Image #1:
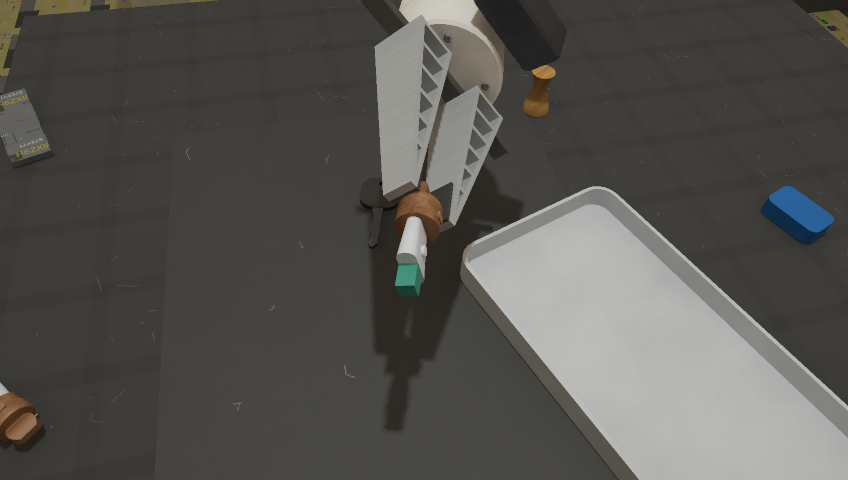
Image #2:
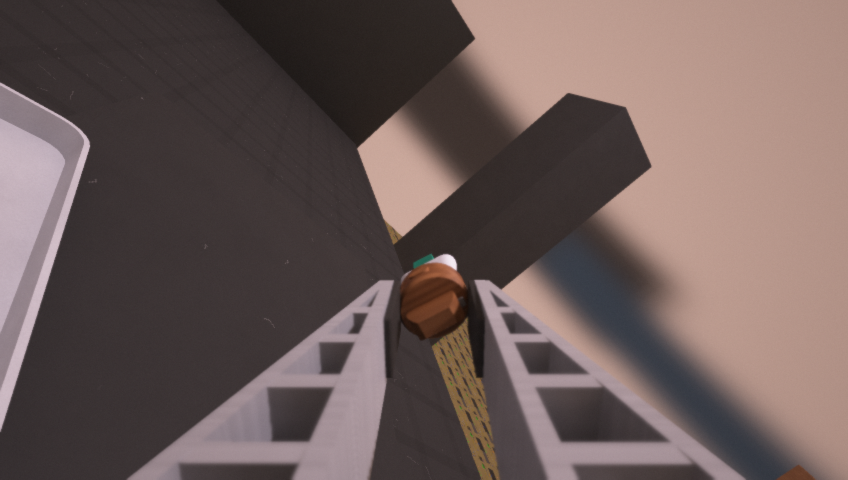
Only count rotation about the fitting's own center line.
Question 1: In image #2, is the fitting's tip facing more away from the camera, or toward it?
away
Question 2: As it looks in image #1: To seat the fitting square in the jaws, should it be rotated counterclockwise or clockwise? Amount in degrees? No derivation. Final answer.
counterclockwise, 27°
